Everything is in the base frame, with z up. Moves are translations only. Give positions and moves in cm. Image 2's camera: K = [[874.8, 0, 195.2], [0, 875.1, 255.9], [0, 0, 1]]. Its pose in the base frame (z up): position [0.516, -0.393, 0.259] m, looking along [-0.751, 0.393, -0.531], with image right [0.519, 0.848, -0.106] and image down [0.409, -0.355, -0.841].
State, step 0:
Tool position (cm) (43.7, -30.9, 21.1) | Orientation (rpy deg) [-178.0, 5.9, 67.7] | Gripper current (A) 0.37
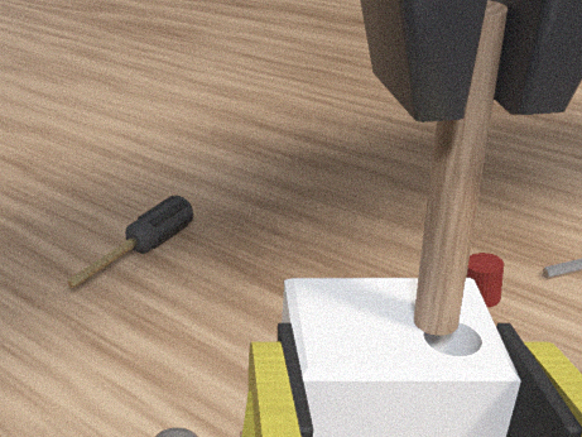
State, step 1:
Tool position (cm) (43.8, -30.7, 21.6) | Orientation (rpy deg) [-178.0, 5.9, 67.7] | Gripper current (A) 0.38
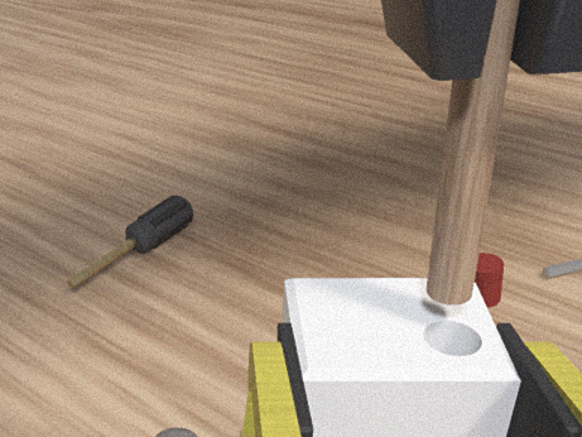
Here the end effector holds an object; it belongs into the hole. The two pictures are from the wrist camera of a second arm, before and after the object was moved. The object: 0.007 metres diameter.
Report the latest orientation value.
[-178.0, 5.9, 67.7]
